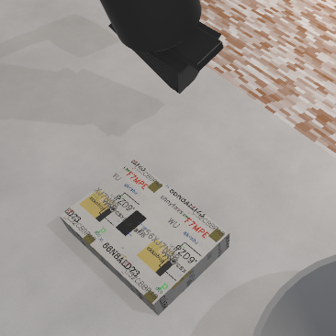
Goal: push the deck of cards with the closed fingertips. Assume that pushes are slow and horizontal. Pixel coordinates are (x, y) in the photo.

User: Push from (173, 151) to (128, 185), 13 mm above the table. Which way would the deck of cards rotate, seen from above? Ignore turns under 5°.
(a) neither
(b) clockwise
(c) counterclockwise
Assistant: c
